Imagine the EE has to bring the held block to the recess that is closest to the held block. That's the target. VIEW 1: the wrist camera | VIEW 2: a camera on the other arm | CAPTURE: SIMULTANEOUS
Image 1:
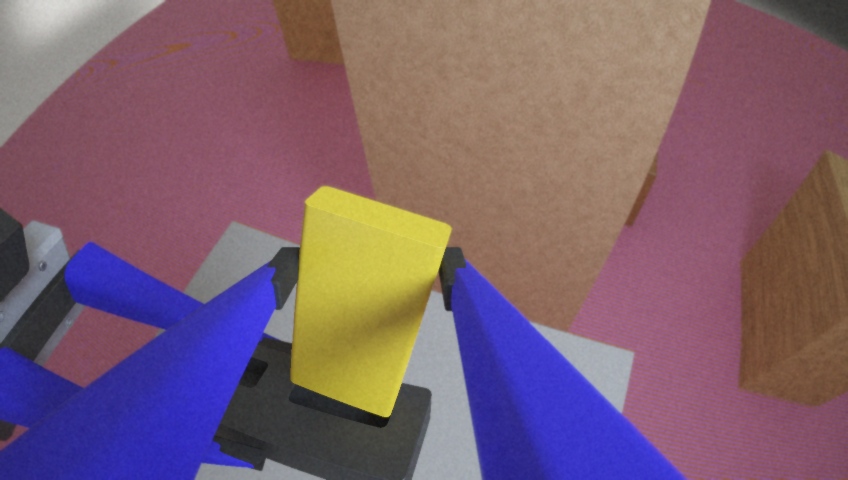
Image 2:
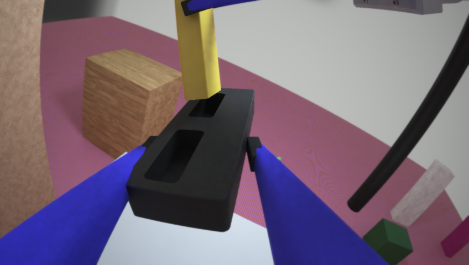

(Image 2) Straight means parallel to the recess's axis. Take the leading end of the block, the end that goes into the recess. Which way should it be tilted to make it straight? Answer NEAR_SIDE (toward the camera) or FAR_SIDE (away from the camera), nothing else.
FAR_SIDE

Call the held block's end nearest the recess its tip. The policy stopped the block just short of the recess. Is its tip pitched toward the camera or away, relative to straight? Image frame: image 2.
Its tip is pitched toward the camera.

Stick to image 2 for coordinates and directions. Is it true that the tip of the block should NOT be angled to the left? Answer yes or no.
no

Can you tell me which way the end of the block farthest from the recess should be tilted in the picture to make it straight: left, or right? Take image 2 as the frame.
Right

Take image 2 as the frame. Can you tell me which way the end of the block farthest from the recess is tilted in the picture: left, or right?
Left

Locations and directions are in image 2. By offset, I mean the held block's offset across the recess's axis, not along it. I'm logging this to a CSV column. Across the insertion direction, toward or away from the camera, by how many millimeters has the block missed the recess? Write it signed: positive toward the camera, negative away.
-1.5

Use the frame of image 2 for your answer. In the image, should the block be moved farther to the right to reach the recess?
Yes

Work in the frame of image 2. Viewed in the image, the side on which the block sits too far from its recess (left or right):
Left
